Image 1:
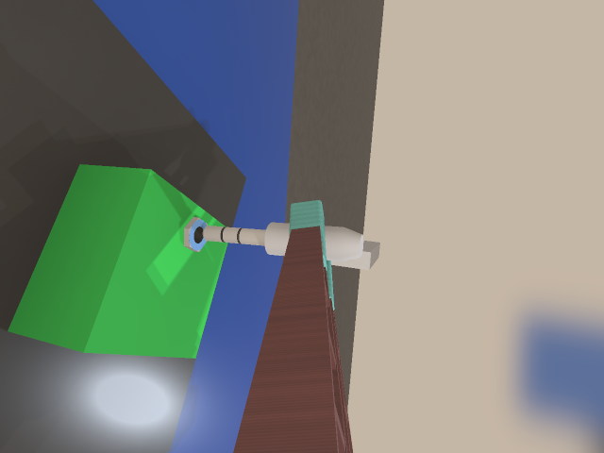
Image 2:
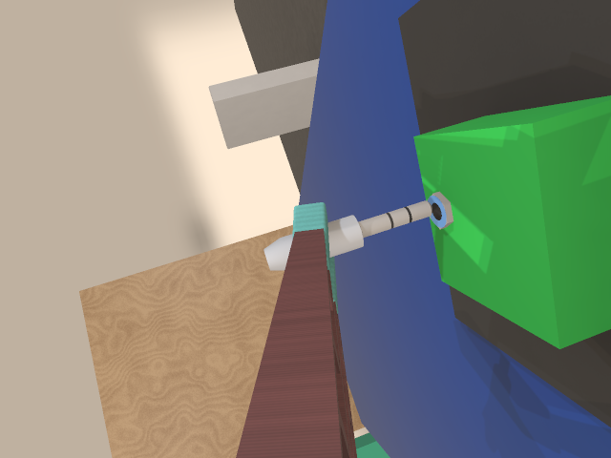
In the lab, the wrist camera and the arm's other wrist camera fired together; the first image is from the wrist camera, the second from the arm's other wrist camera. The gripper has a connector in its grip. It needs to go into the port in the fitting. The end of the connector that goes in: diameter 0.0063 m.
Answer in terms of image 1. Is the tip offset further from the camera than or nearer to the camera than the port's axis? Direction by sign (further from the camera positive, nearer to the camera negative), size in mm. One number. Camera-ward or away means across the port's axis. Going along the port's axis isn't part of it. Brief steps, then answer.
Image 1: tip at [205, 233], port at [198, 235]
Image 2: tip at [429, 207], port at [436, 211]
Let g be the gap along the axis, d the offset away from image 1's camera, and s the offset downward in image 1
s ≈ -1.2 mm
In image 1 it looks 2.6 mm out along the axis: 0.83 g + 0.56 d = 2.6
In image 2 it looks -2.3 mm across the axis (down is positive): -1.0 d + 0.04 s = -2.3
Solving: g = 1.6 mm, d = 2.3 mm
So: 2.3

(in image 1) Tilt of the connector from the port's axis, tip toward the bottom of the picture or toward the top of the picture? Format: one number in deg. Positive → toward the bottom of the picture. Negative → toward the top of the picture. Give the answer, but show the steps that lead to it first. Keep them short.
Tip at [205, 233]
50 mm back along its center line: [319, 242]
If it were straight, that would be at [319, 247]
The difference has a component of 5.3 px toward the top of the picture
At about 2.65 px/mm, that's 5.3 / 2.65 = 2.0 mm
Its tail end leans asin(2.0 / 50) = 2° that way, so its tip points toward the bottom of the picture
So: 2
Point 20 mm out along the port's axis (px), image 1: [241, 240]
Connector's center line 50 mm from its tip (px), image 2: [307, 247]
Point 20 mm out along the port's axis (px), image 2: [389, 226]
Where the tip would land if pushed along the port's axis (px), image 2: [433, 206]
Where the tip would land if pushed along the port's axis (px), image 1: [202, 232]
